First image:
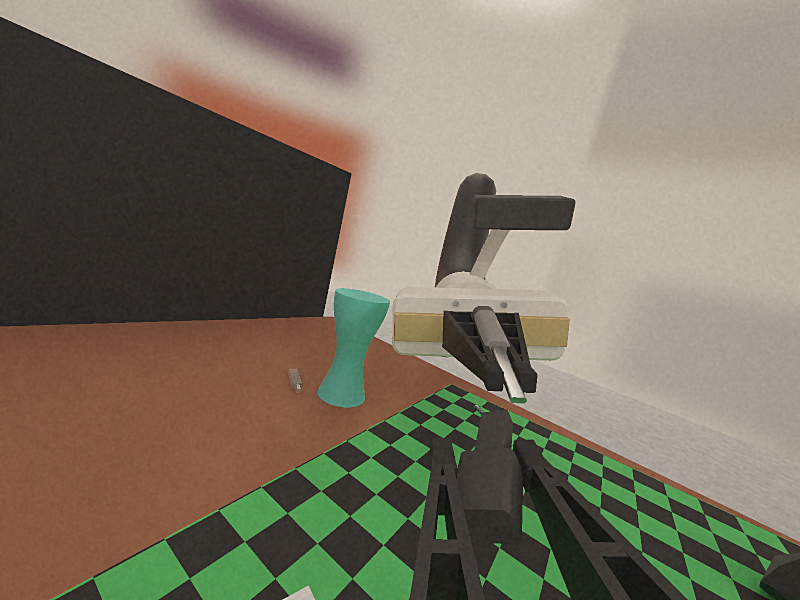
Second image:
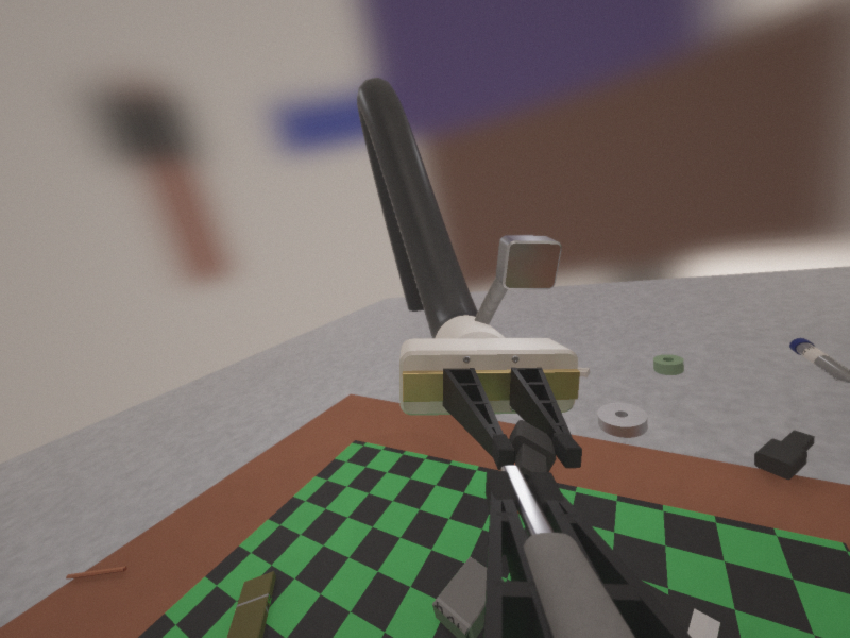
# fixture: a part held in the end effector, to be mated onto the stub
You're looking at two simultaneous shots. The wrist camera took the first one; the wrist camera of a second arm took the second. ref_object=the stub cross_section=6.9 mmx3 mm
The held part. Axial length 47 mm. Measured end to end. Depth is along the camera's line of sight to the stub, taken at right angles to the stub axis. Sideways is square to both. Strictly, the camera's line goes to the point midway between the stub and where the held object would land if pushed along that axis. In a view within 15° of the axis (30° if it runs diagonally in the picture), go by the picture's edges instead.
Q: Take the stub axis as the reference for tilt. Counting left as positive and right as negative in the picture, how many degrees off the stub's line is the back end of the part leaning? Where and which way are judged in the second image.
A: -14°
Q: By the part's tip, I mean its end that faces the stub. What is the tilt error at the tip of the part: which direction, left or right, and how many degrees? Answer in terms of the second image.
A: Left, 14°
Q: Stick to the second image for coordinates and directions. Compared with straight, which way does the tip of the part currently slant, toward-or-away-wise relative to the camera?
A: Toward the camera
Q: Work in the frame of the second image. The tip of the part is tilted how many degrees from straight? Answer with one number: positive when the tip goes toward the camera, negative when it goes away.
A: +8°
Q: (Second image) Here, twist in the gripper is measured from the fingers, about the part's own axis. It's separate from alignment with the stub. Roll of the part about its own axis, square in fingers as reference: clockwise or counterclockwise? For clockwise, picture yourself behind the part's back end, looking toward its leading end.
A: counterclockwise
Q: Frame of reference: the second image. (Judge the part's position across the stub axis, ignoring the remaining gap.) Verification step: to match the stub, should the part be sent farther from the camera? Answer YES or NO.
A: NO
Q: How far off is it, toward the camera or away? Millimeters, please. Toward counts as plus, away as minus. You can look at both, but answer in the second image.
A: -9.7 mm
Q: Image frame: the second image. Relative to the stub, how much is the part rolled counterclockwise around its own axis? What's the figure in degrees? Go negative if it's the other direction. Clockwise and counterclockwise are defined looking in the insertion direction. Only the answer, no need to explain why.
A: 26
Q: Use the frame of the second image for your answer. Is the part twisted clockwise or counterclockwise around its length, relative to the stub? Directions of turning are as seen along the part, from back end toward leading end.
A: counterclockwise
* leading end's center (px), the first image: (497, 417)
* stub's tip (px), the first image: (518, 400)
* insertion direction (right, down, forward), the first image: [0.08, -0.37, 0.93]
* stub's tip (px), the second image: (510, 469)
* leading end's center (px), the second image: (530, 482)
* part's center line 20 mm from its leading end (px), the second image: (530, 460)
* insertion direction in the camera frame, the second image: [-0.02, 0.03, -1.00]
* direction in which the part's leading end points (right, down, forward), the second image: [-0.30, 0.02, -0.96]
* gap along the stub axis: 3.6 mm
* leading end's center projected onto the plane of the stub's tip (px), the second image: (533, 487)
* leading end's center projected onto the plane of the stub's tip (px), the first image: (495, 411)
